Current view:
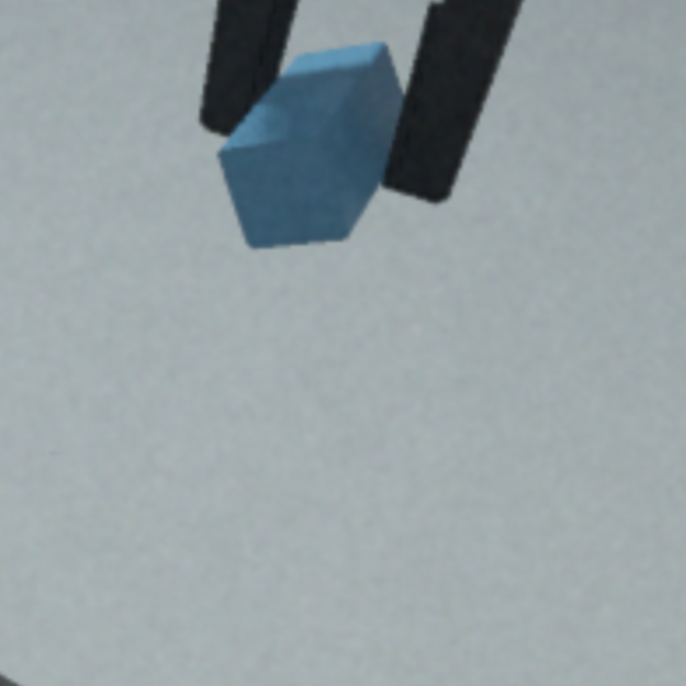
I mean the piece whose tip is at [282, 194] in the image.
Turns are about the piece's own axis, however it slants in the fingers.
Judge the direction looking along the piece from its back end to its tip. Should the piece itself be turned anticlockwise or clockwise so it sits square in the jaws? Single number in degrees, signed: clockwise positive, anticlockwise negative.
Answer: -27
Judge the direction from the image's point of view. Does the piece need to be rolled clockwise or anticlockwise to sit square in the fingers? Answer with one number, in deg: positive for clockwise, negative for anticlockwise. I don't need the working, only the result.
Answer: 27
